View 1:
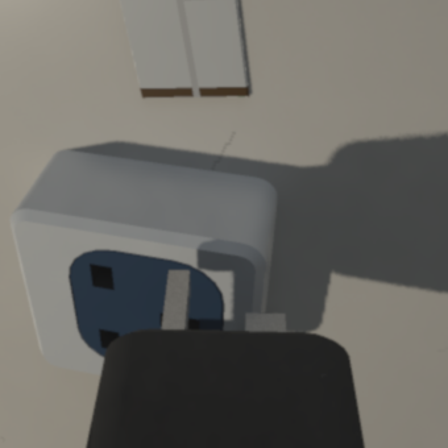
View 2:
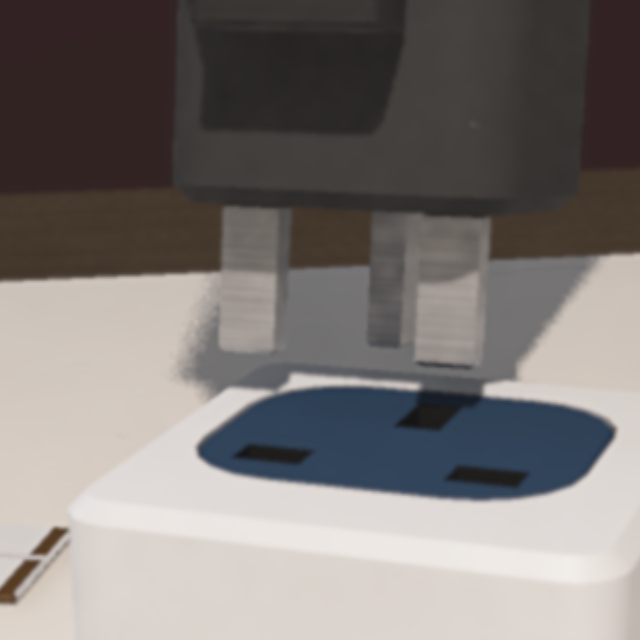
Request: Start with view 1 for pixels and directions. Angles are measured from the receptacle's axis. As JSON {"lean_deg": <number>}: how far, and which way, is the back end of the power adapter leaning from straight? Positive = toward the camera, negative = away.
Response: {"lean_deg": 2}

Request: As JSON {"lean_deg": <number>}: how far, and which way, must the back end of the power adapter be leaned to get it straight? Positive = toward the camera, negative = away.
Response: {"lean_deg": -2}

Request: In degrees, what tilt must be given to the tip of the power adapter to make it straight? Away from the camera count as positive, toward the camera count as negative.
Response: -2°

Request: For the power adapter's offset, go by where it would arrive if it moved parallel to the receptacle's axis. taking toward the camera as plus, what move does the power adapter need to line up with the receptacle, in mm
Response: -13.1 mm

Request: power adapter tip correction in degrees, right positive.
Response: 9

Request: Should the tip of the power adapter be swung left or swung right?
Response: It should be swung right.

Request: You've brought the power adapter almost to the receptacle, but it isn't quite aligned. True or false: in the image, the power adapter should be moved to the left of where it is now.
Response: True

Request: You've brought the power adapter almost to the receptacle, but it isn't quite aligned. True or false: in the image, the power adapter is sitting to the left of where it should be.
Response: False

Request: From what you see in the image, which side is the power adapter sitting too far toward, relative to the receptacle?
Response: The right
